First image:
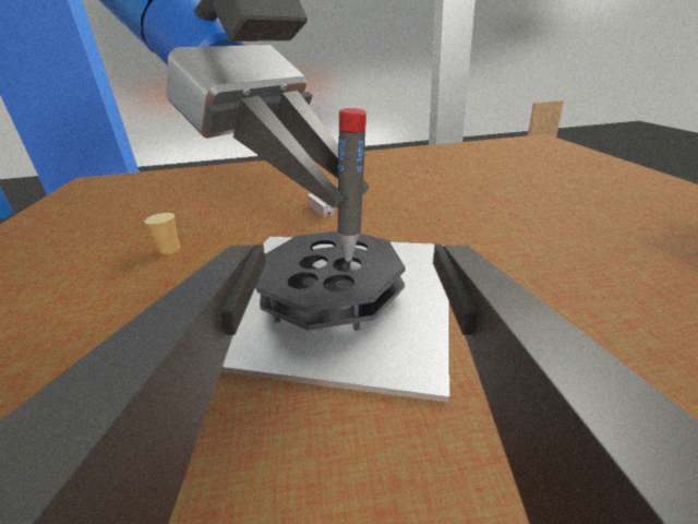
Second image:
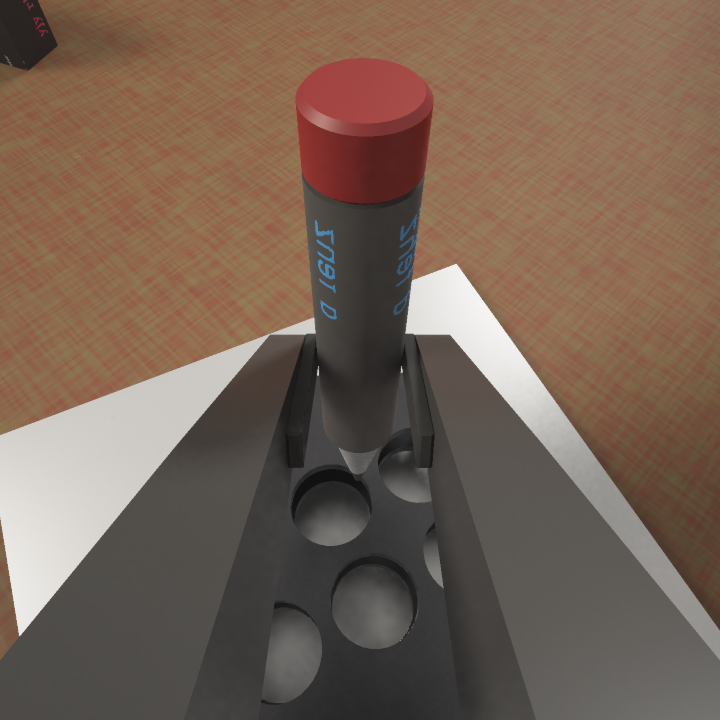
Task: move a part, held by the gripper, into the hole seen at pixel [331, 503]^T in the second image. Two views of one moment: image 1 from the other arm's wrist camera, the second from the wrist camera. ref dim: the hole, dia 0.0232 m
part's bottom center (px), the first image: (348, 268)
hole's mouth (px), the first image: (347, 263)
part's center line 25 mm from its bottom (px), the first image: (348, 239)
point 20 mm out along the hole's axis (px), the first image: (345, 241)
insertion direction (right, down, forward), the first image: [0.06, 0.87, 0.49]
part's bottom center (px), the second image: (357, 478)
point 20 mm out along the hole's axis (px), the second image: (329, 481)
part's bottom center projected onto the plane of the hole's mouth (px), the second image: (357, 480)
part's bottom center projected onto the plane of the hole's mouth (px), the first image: (348, 270)
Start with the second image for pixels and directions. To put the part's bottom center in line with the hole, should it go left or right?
left
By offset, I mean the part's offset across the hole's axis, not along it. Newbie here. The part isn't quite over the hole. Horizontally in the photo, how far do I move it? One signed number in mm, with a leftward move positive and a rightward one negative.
+7.5 mm
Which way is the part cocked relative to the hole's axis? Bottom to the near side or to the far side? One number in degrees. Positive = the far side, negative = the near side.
-5.6
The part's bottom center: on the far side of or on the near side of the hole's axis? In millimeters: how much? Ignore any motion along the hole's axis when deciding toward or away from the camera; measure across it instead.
6.7 mm to the far side
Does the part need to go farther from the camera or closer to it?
Closer to the camera, by 6.7 mm.
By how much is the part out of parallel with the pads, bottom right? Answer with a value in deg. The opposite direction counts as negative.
-0.6
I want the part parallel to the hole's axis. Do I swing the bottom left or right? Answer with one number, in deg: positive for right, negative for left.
-0.5
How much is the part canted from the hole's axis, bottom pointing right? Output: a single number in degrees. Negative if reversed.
0.5
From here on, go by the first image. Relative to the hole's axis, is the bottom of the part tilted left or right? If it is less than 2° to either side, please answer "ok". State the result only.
left
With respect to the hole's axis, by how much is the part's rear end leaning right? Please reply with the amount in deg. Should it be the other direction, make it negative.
4.7
